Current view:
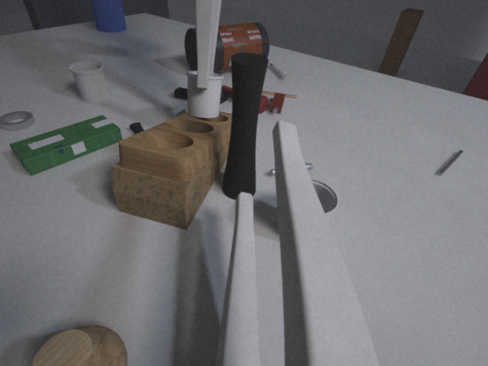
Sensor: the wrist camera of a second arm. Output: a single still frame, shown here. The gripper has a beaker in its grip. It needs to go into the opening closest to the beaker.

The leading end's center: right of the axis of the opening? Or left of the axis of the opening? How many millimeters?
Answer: left, 7 mm

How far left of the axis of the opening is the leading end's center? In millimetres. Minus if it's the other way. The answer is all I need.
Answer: 7

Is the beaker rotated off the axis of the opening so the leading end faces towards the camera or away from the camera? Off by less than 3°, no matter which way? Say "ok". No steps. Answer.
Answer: ok

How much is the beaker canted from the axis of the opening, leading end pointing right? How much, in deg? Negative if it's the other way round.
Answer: 2

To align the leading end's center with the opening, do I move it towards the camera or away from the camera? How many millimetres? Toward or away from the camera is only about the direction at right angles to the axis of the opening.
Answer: Hard to tell from this view: somewhere between 5 mm towards and 12 mm away. A closer look or another angle would help.
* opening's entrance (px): [210, 116]
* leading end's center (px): [203, 113]
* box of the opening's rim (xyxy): [191, 111, 228, 121]
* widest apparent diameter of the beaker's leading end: 31 px
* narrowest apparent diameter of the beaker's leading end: 7 px
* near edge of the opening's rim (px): [210, 121]
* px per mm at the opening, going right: 1.0
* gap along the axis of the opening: 2 mm
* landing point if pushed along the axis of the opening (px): [203, 115]
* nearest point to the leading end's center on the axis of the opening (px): [210, 115]
